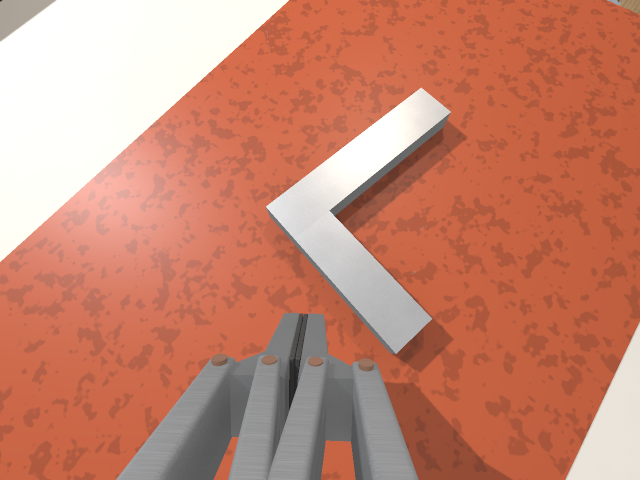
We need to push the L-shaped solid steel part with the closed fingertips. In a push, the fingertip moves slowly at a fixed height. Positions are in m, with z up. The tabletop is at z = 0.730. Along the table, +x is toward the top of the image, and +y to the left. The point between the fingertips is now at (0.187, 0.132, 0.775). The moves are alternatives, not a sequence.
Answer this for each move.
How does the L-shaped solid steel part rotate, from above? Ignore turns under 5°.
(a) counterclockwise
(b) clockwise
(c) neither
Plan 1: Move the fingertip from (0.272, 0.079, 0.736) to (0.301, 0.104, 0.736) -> a
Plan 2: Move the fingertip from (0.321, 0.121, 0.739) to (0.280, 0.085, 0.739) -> b
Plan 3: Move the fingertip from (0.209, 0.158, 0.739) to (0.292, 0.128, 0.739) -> b
